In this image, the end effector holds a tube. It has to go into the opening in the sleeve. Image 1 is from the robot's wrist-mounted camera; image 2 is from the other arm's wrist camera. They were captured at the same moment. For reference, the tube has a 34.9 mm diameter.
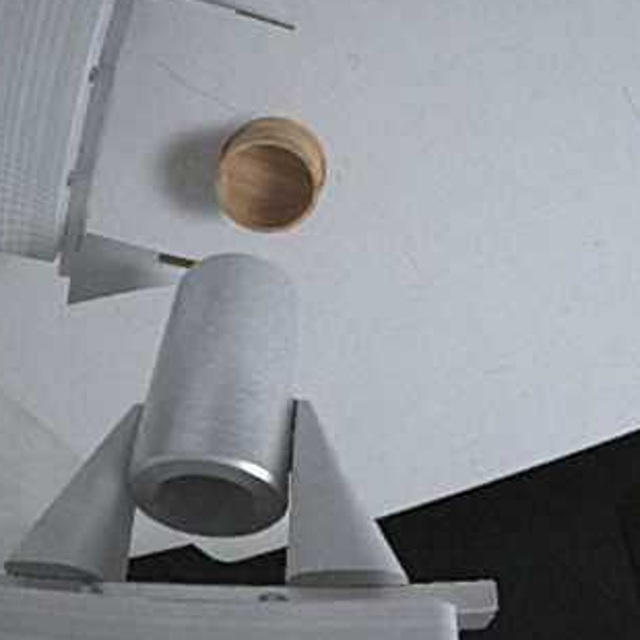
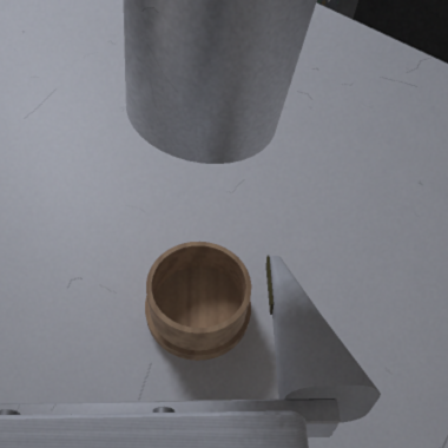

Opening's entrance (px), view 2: (199, 284)
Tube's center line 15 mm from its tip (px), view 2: (212, 47)
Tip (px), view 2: (203, 110)
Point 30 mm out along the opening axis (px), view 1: (257, 221)
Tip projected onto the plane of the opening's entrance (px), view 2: (198, 283)
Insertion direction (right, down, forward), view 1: [-0.01, -0.73, 0.68]
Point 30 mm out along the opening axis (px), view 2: (200, 239)
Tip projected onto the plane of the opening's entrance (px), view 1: (268, 187)
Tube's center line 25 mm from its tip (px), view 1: (226, 370)
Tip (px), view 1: (238, 303)
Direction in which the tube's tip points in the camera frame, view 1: [-0.01, -0.80, 0.60]
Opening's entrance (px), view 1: (267, 187)
